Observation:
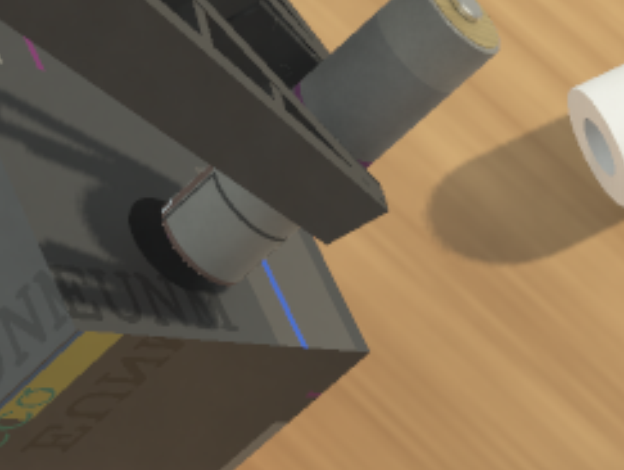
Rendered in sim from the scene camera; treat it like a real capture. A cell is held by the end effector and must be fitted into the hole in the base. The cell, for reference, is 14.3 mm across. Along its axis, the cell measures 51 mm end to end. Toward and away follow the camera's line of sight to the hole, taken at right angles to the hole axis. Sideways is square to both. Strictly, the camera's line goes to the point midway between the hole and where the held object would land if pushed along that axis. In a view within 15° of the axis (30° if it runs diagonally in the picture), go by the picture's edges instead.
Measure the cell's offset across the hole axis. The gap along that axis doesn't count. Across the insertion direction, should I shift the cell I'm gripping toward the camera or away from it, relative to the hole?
I should shift it toward the camera.
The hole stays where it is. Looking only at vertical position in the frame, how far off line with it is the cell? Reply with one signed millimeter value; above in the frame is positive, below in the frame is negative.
-2 mm
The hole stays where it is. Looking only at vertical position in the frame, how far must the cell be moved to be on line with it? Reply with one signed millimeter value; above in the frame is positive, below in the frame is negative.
+2 mm
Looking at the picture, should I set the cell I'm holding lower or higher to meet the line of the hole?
higher
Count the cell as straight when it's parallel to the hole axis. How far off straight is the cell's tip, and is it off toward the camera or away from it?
5°, toward the camera
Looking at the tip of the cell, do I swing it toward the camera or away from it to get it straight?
Away
